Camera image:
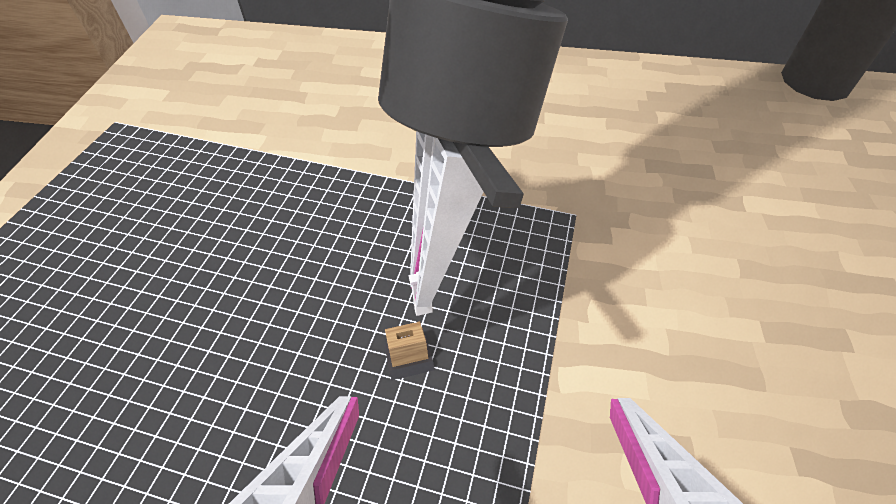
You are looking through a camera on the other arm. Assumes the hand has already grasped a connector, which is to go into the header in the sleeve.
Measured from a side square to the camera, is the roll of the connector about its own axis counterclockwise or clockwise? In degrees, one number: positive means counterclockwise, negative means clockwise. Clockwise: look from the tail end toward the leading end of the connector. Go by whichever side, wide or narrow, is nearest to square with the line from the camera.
7
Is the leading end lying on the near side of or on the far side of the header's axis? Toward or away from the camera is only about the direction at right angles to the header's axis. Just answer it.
far side
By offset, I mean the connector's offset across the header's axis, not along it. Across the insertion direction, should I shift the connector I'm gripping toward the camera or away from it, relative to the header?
I should shift it toward the camera.
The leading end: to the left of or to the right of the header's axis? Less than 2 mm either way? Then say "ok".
right
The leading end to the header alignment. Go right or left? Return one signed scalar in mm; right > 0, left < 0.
-11.8
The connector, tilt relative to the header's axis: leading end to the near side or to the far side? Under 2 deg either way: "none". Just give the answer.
far side
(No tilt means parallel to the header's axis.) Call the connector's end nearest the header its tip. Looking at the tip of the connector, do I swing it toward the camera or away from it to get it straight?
Toward
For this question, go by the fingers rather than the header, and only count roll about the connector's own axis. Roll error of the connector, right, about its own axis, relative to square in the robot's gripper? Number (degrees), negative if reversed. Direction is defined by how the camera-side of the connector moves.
0
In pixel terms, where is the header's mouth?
(405,334)
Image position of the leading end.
(423,311)
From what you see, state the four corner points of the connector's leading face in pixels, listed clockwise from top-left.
(414,309), (431,306), (432,312), (416,316)
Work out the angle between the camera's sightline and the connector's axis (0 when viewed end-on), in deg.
38 deg
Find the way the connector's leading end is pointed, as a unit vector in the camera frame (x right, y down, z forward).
[0.02, 0.70, 0.72]
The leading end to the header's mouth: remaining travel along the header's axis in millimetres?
13.4 mm
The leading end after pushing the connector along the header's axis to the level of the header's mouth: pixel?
(426,328)
